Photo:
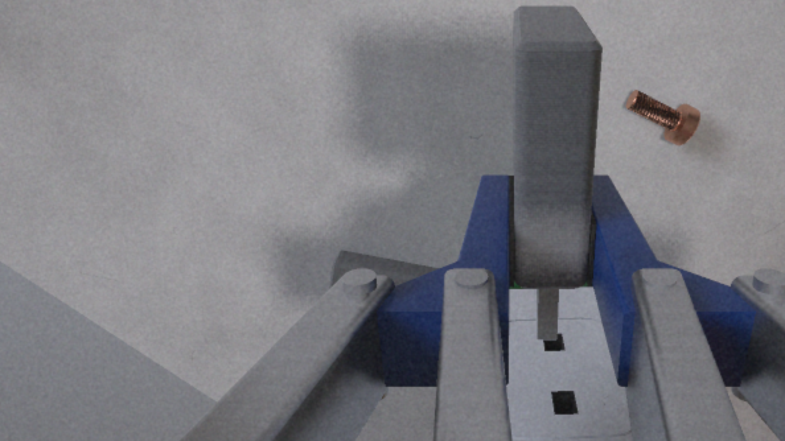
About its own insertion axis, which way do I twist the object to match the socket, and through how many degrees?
Counterclockwise, through 2 degrees.
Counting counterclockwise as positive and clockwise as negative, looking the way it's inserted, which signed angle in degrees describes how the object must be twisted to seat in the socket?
2°
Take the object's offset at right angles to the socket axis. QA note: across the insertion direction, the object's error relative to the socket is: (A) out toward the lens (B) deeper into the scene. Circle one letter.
B
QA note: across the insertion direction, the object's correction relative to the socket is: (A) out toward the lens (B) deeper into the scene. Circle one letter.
A
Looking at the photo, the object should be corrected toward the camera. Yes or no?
Yes
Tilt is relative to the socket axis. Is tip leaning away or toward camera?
away
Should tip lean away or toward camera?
toward
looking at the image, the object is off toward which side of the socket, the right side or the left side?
the left side
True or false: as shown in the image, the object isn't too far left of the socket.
False
